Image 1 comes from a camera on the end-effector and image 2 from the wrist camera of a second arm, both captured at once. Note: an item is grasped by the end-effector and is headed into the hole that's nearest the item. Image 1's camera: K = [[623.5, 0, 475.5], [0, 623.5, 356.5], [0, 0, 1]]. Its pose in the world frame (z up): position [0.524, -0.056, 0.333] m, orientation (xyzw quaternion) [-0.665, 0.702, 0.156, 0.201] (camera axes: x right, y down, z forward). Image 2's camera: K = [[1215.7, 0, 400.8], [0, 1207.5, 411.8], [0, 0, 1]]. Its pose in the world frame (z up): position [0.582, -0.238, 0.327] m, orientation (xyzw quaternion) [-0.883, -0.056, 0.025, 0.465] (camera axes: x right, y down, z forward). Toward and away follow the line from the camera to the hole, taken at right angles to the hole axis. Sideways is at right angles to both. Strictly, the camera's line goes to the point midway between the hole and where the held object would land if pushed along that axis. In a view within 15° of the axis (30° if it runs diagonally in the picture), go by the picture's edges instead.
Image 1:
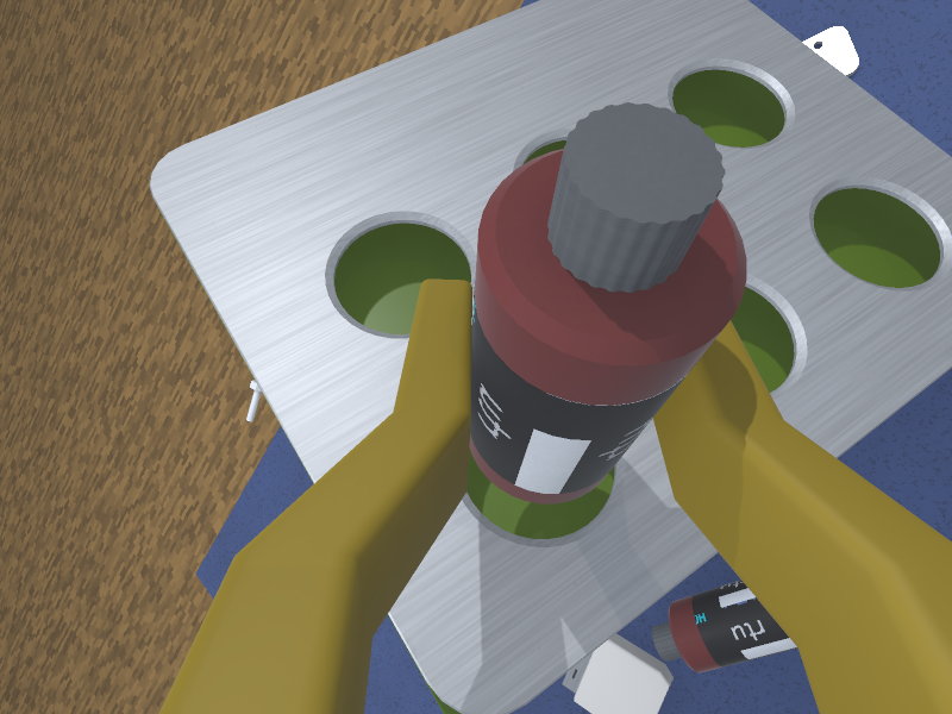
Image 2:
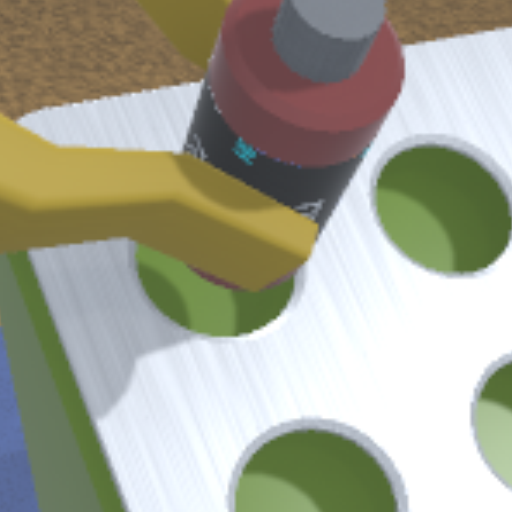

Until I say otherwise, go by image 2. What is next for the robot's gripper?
It's lined up and straight, so slide it straight in.
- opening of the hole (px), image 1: [538, 456]
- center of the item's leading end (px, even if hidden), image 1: [541, 430]
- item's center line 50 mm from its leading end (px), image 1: [587, 309]
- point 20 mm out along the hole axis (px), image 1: [550, 426]
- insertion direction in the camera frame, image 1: [-0.04, 0.45, 0.89]
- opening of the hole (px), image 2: [218, 260]
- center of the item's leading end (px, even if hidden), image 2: [237, 228]
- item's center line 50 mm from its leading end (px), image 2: [294, 99]
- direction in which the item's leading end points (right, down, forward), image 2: [-0.32, 0.34, 0.88]
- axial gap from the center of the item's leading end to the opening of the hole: 15 mm
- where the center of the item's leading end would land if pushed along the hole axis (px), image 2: [224, 257]
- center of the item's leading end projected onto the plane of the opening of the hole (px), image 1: [533, 451]
